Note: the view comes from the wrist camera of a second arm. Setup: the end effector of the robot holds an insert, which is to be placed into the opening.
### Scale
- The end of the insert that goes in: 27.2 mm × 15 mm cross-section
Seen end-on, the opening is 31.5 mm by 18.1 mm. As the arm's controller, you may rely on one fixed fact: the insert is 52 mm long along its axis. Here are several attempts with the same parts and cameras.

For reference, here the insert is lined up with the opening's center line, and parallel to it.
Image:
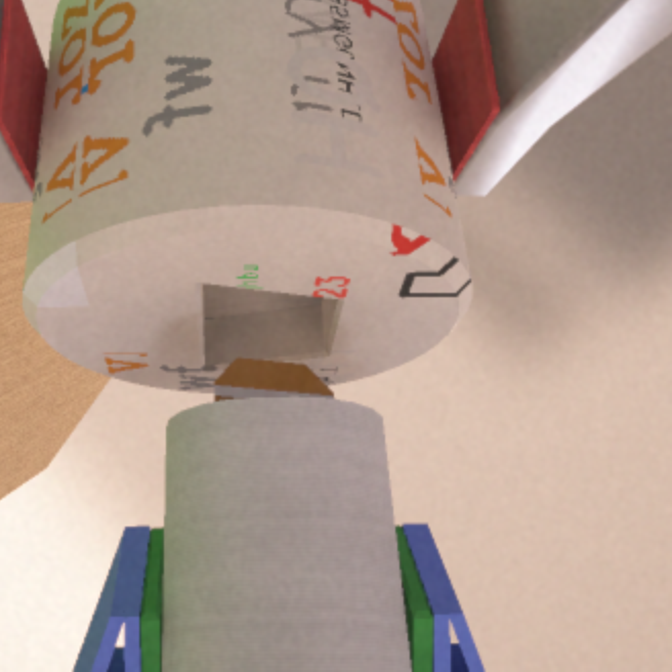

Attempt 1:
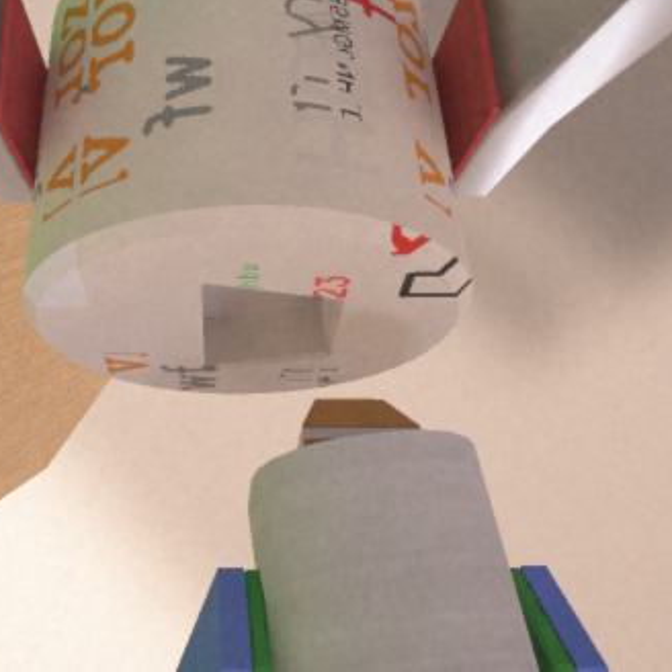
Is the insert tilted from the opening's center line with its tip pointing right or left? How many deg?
left, 6 degrees
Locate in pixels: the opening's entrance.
(267, 331)
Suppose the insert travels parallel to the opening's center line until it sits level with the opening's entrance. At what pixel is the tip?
(335, 328)

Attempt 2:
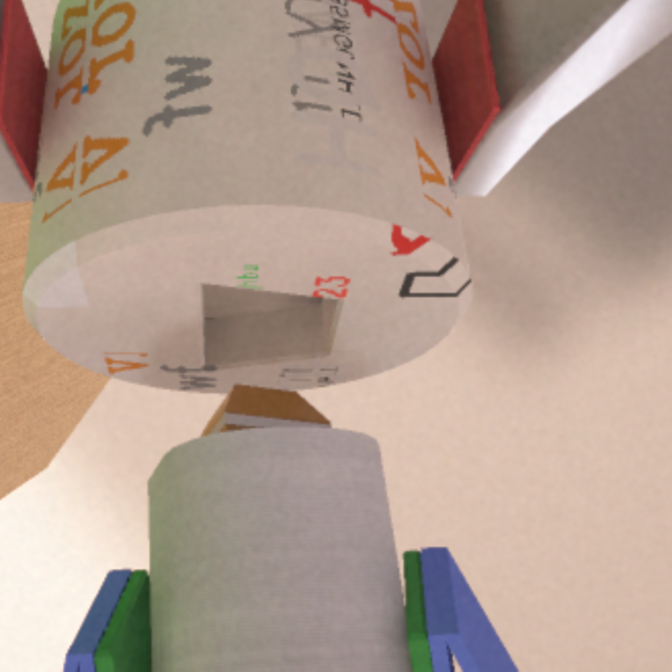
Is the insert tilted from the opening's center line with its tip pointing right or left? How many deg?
left, 3 degrees
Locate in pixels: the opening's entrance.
(267, 331)
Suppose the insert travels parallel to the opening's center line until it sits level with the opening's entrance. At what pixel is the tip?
(250, 335)

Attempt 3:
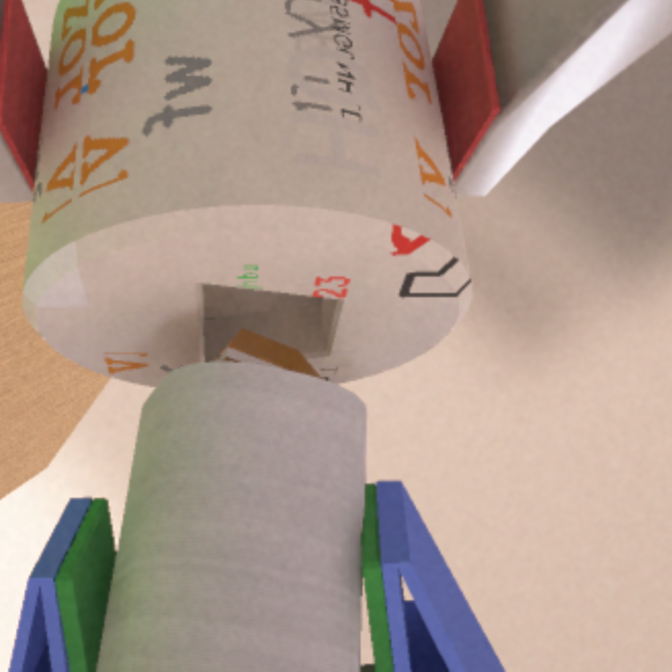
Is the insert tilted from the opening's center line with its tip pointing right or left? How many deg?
right, 8 degrees
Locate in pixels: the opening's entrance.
(267, 331)
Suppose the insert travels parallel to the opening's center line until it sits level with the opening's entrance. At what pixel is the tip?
(254, 339)

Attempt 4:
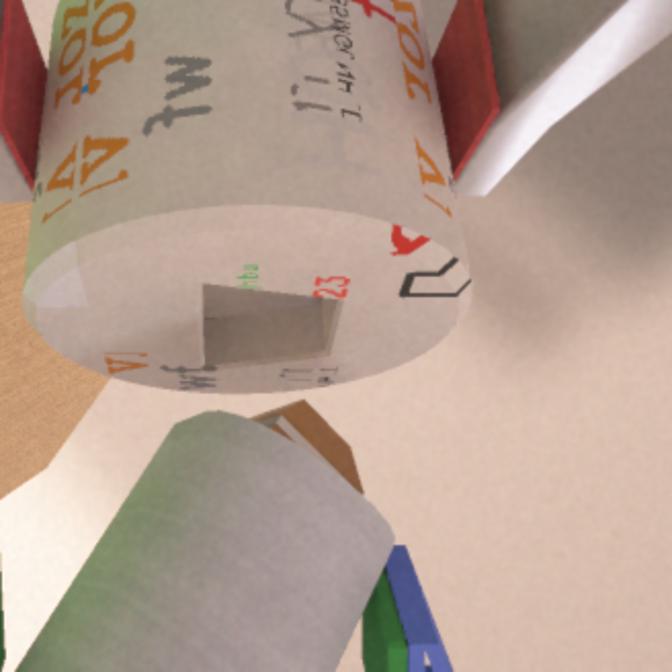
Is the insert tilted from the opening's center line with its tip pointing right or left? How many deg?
right, 32 degrees
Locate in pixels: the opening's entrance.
(267, 331)
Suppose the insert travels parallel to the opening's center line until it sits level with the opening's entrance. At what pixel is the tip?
(298, 330)

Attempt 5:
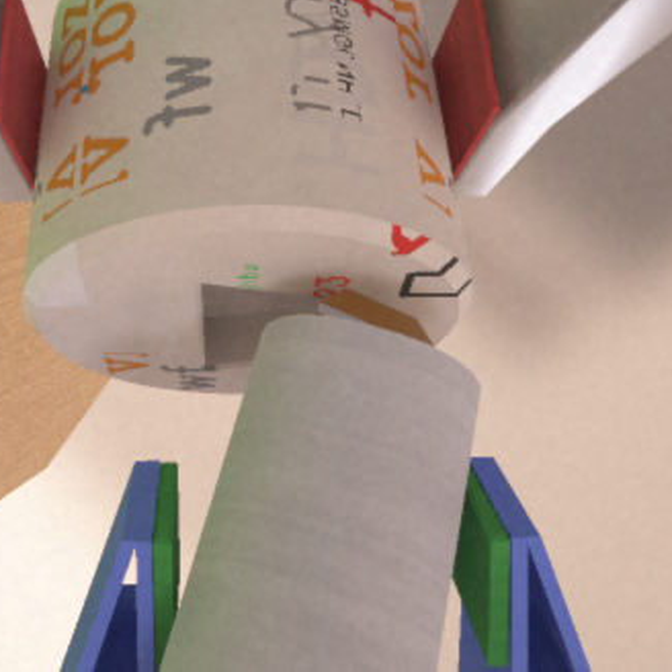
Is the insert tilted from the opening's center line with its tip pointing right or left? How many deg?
right, 18 degrees
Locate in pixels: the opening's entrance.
(267, 331)
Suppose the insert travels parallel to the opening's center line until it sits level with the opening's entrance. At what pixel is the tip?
(374, 312)

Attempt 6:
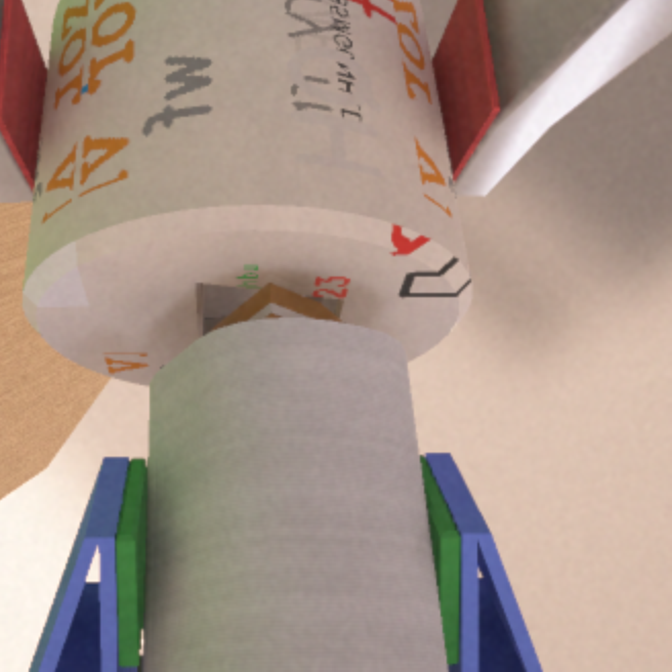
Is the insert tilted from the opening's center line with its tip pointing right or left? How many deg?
0 degrees
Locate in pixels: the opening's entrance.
(267, 331)
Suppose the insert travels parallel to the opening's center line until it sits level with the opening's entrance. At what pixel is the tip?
(270, 310)

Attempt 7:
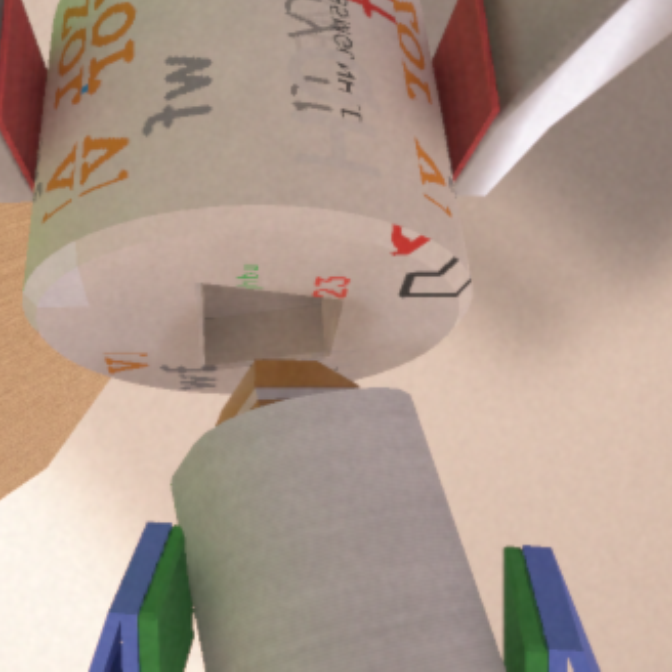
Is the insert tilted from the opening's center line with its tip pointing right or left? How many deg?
left, 12 degrees
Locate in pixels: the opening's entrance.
(267, 331)
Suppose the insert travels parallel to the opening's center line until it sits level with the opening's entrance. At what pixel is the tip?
(267, 313)
